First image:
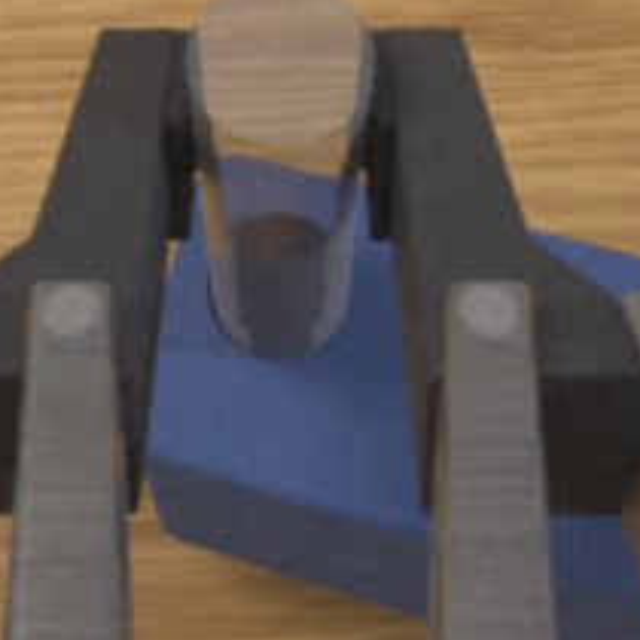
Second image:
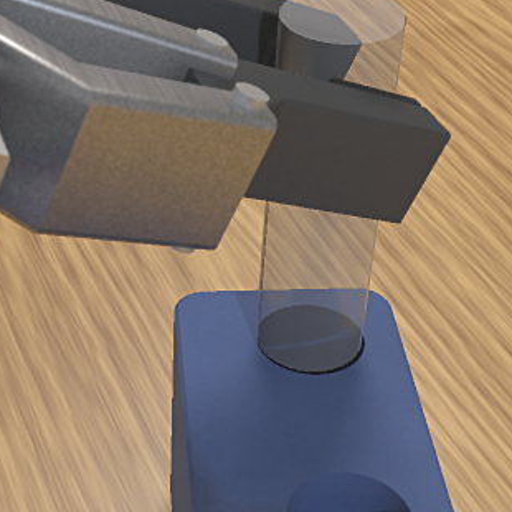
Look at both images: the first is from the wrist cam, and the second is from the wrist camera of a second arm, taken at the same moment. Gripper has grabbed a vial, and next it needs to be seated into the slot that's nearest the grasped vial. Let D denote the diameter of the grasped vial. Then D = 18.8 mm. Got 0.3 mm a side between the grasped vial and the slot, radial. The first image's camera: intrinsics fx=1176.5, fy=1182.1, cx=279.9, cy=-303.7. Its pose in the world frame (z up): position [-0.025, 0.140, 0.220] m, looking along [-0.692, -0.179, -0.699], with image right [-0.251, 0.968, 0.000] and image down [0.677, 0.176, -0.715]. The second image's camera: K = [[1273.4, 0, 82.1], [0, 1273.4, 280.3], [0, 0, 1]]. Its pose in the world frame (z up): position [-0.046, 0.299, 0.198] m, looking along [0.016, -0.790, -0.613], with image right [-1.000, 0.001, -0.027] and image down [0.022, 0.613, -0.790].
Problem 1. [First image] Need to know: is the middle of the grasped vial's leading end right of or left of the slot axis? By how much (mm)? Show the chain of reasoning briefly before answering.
Tip at [280, 287], slot at [276, 282]
Gap along the axis ≈ 0.1 mm
Pushed straight in, it lands at [280, 287]
Its miss has a component of 3.4 px right
Scale that way ≈ 7.24 px/mm
Offset = 3.4 / 7.24 = 0.5 mm
So: 0.5 mm right
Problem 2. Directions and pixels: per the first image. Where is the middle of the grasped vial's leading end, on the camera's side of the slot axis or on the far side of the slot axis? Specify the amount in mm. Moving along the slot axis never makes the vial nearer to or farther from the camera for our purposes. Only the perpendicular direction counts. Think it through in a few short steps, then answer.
The first image: tip at [280, 287], slot at [276, 282]
The second image: tip at [307, 340], slot at [310, 338]
Let g be the gap along the axis, d the offset away from the first image's camera, and s the offset to the right in the first image
s ≈ 0.5 mm
In the first image it looks -0.6 mm out along the axis: 0.33 g + 0.94 d = -0.6
In the second image it looks -0.3 mm out along the axis: 0.77 g + 0.29 d - 0.57 s = -0.3
Solving: g = 0.3 mm, d = -0.7 mm
So: 0.7 mm to the camera's side
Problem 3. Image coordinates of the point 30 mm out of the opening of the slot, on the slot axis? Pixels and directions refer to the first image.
[276, 190]
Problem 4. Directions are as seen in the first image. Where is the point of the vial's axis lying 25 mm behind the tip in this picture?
[280, 212]
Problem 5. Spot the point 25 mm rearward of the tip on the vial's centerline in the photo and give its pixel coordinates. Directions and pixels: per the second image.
[319, 226]
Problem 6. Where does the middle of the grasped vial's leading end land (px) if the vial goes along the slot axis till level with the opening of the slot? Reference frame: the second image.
[307, 341]
